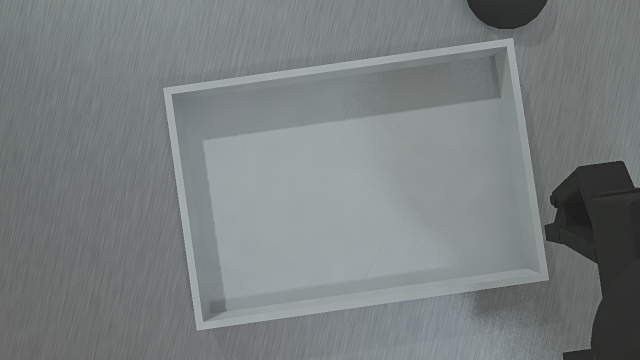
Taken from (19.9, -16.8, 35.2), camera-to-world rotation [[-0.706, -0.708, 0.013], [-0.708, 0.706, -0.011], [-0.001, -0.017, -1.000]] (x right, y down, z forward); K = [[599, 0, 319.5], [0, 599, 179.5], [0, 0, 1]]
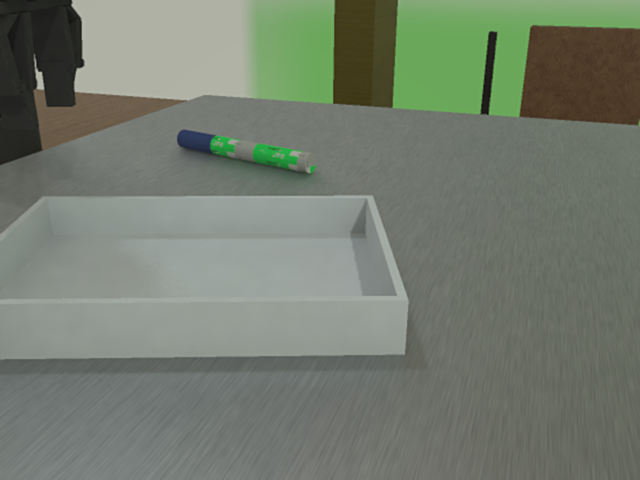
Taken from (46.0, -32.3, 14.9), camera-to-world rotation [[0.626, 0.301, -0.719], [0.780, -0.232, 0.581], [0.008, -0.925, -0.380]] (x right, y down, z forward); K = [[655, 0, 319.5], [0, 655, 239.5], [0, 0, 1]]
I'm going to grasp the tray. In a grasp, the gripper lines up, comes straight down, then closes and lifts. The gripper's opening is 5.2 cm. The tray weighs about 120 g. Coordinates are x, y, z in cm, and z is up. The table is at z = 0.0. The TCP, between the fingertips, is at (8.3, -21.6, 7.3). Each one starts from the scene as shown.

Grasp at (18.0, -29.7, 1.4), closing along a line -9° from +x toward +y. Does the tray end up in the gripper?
No

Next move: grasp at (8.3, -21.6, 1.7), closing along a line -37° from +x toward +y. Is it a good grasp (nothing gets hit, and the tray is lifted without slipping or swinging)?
No.

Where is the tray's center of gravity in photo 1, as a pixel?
(353, 184)

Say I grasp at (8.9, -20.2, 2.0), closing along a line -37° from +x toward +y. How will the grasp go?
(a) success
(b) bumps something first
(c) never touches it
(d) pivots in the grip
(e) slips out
a

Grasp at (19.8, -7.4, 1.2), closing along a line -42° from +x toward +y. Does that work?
No
